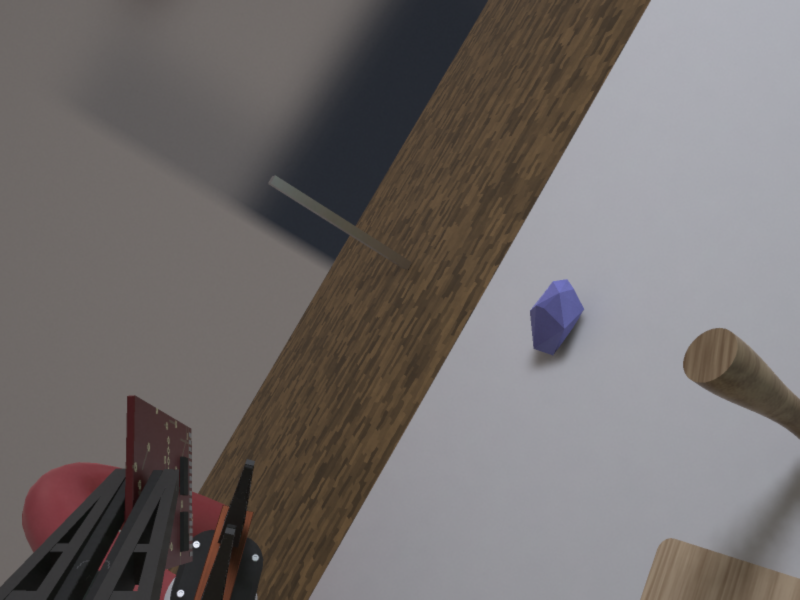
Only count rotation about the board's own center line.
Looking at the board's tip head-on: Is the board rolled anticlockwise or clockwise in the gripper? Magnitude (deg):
6.2° clockwise
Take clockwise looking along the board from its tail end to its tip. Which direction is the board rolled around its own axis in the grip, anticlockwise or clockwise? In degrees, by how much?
6.2° anticlockwise
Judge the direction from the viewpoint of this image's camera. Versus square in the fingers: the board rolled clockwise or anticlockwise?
anticlockwise
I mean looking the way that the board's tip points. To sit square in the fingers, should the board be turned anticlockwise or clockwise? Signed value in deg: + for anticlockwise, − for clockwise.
-6.2
